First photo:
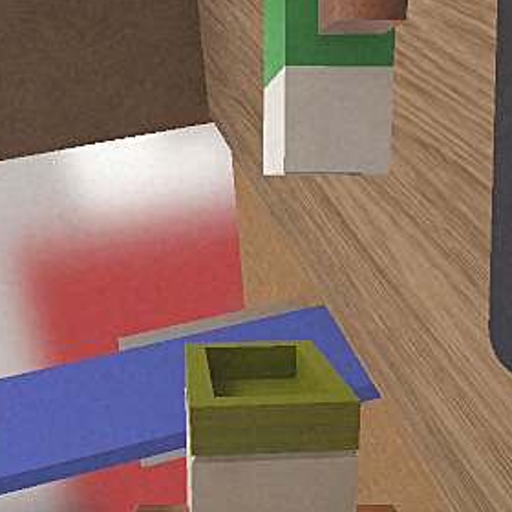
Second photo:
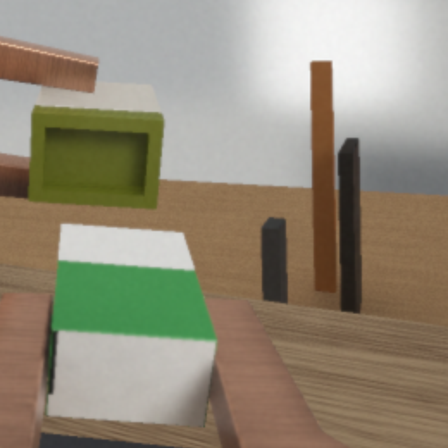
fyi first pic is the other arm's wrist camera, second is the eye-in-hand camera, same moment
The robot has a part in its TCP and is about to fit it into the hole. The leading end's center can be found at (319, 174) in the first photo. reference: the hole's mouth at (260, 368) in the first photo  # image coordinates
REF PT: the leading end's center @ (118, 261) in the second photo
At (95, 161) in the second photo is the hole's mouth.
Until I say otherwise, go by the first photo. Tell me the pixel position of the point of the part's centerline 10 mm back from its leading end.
(320, 108)
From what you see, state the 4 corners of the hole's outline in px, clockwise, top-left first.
(204, 347), (296, 345), (330, 393), (214, 397)
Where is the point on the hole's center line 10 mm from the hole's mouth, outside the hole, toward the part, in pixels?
(260, 305)
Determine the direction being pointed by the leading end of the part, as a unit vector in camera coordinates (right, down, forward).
[0.00, 0.98, 0.18]
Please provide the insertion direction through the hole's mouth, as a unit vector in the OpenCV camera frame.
[0.00, 0.98, 0.20]
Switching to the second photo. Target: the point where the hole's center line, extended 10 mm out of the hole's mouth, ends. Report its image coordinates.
(94, 177)
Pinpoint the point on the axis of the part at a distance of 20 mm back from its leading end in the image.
(124, 322)
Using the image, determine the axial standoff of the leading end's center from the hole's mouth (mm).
29.6
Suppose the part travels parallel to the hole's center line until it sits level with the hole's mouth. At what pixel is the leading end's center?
(114, 201)
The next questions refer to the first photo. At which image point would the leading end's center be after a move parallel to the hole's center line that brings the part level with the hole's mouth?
(315, 356)
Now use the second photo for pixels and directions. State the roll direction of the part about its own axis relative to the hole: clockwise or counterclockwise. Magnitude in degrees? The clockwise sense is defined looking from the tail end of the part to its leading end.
1° clockwise
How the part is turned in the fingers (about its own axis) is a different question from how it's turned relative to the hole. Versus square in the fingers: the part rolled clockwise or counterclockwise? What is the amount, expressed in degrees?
3° clockwise
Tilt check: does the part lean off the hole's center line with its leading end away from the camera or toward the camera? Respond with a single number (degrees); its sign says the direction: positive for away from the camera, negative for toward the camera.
0
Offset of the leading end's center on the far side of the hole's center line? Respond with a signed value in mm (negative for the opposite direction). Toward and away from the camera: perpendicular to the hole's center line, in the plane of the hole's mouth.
10.3
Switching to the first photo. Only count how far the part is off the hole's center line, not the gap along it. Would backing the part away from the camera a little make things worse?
Yes
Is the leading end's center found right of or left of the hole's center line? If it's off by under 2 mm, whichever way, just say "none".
right
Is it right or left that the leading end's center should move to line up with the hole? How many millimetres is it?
8.7 mm left
